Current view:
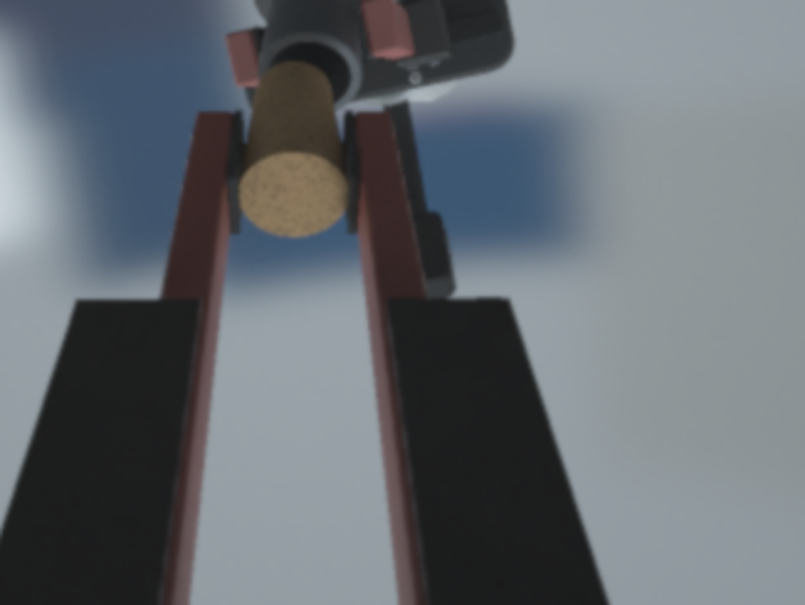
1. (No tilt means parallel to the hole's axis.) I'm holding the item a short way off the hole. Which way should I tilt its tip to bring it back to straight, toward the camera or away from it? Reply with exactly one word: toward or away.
toward

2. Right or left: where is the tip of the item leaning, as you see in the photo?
left

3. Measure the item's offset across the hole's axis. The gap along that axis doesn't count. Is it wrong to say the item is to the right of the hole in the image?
Yes

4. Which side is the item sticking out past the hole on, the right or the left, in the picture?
left
